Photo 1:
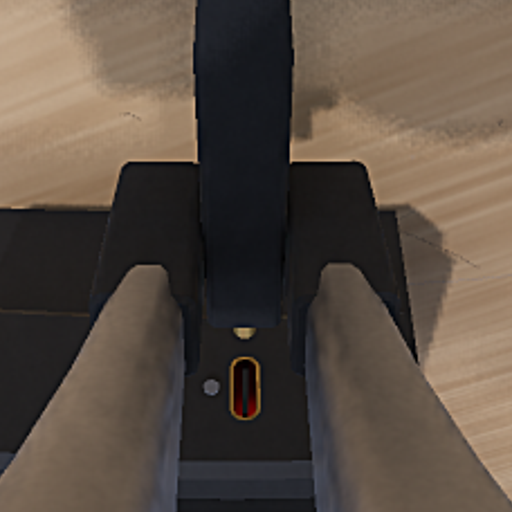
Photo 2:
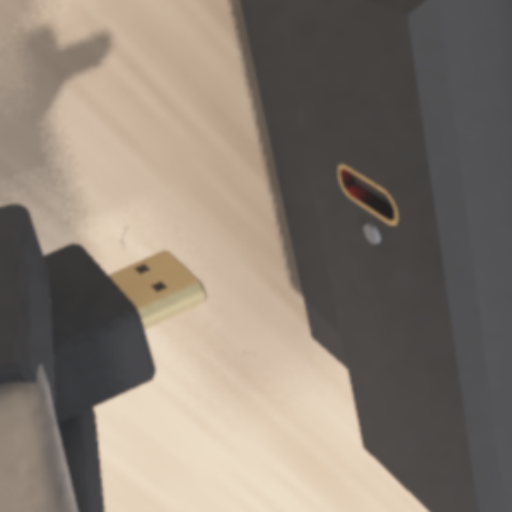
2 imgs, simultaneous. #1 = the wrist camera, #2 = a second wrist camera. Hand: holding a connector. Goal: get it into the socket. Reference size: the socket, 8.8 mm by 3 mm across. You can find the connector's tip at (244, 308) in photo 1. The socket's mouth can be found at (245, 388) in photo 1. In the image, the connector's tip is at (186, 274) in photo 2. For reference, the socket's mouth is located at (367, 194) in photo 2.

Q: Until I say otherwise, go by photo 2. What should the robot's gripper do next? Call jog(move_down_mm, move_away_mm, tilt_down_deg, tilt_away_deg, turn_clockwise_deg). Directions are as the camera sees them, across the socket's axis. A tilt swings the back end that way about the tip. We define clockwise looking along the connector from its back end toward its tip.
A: jog(0.0, -0.1, 0, 0, 0)
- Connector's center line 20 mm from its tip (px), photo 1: (243, 193)
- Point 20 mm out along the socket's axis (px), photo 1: (244, 302)
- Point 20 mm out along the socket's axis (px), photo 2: (174, 280)
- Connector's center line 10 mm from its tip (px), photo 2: (86, 319)
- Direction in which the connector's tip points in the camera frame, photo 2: [0.91, -0.38, 0.16]
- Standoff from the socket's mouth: 19 mm
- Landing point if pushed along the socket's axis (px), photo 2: (366, 193)
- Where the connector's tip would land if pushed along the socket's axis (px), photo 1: (245, 387)
